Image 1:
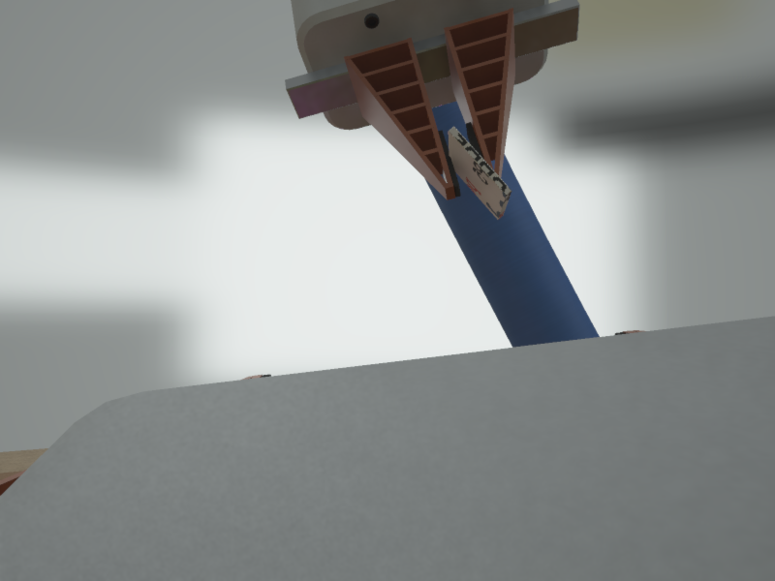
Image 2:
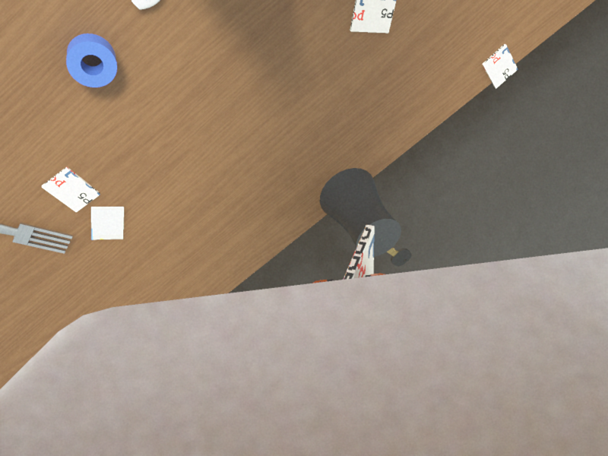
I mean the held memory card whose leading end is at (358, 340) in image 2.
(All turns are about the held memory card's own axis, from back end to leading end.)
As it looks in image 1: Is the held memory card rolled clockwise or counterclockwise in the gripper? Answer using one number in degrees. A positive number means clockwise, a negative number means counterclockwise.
-26
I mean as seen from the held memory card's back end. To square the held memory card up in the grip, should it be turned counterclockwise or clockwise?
counterclockwise
